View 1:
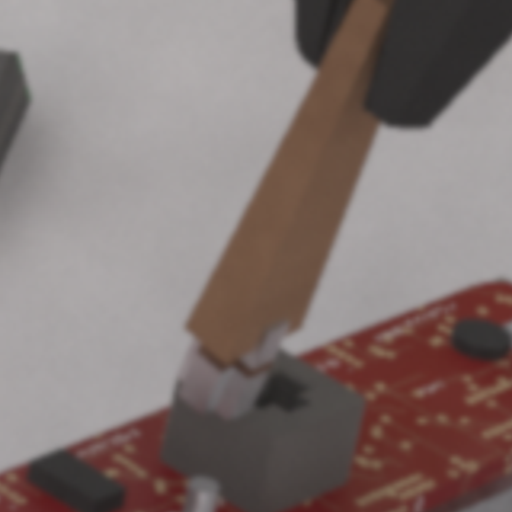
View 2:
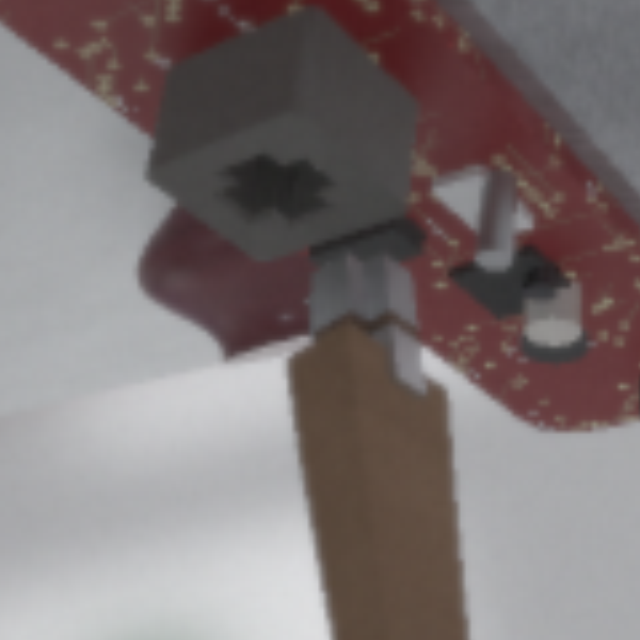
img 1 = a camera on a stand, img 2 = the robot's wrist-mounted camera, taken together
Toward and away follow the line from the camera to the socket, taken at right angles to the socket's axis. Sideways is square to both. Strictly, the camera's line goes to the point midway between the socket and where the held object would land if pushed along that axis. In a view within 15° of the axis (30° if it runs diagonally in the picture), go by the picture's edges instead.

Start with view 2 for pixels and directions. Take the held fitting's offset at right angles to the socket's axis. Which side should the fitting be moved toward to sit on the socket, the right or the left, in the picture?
left

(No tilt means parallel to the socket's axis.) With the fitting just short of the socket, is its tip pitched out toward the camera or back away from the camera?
Back away from the camera

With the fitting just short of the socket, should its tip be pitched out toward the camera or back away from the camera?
Out toward the camera

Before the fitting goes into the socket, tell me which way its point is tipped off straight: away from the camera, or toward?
Away

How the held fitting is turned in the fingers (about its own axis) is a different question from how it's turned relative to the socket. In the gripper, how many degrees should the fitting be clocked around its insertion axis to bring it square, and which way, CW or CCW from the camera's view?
22° CW

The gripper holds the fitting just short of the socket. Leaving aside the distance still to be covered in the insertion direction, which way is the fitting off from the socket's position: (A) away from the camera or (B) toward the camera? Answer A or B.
A

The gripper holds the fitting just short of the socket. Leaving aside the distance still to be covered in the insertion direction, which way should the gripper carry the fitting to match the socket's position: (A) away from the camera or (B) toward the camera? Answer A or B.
B

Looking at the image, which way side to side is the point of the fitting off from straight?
Left

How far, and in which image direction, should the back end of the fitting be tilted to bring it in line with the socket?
9° to the left
